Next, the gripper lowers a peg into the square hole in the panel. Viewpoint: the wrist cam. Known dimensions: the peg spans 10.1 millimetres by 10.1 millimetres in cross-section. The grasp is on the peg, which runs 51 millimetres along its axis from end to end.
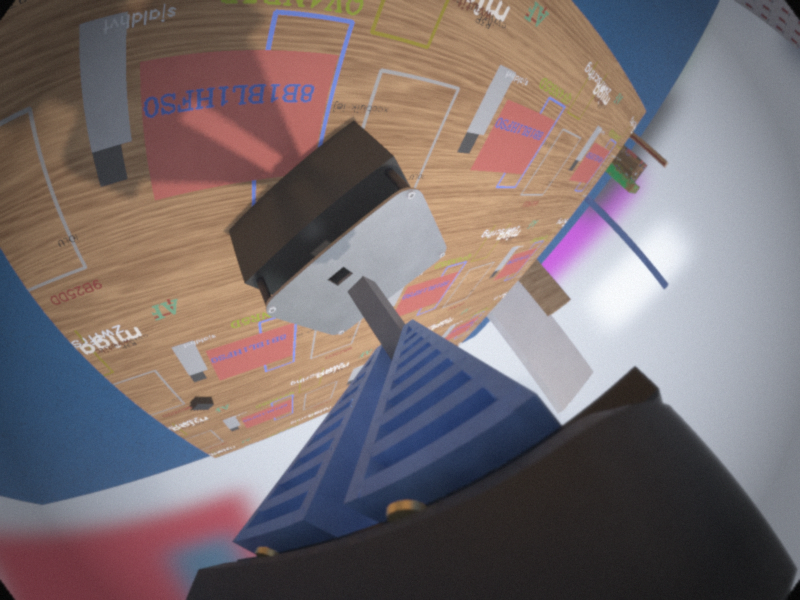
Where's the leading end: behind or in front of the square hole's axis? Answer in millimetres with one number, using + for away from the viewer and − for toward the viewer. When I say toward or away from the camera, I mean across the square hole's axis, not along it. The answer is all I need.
-20.0

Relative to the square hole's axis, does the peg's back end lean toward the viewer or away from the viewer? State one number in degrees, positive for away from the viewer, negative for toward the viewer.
-5.0

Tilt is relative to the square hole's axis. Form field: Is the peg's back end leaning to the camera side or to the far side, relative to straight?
The back end leans 5.0° to the camera side.

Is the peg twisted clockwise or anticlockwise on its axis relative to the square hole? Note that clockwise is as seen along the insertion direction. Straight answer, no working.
anticlockwise

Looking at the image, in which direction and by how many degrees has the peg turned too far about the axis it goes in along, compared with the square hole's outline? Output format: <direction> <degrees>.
counterclockwise 8.1

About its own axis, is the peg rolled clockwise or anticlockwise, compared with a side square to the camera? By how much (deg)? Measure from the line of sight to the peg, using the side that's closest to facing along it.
19.4° anticlockwise
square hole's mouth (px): (340, 276)
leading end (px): (361, 286)
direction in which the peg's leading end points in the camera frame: [-0.53, -0.71, 0.46]
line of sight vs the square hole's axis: 57.3°
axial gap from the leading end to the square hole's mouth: 23.3 mm
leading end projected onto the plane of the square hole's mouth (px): (339, 251)
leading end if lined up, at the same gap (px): (360, 309)
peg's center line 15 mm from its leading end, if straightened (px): (377, 312)
